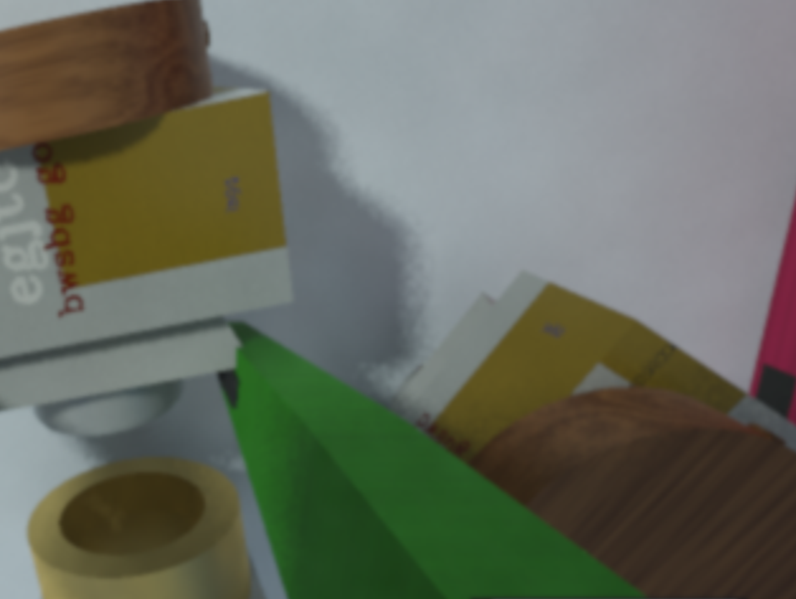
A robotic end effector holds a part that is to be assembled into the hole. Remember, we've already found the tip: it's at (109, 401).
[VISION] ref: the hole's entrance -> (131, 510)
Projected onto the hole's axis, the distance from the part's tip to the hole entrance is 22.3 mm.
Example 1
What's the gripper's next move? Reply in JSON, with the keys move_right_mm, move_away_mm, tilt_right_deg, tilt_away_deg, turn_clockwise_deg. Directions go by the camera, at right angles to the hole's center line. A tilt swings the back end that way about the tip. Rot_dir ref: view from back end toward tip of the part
{"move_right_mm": 0.0, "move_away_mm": 0.0, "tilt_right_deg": 0, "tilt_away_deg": 0, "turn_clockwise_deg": 0}
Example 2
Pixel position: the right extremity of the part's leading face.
(180, 386)
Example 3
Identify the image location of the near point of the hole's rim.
(139, 553)
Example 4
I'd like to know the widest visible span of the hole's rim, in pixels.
148
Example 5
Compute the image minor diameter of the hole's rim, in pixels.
80
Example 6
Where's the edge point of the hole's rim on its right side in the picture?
(203, 496)
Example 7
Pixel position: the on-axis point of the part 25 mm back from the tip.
(81, 264)
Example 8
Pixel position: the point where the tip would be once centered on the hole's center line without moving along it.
(109, 401)
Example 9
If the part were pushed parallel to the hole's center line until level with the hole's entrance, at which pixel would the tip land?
(131, 510)
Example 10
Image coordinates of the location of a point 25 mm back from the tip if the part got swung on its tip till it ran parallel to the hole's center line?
(81, 264)
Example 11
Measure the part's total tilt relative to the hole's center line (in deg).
0
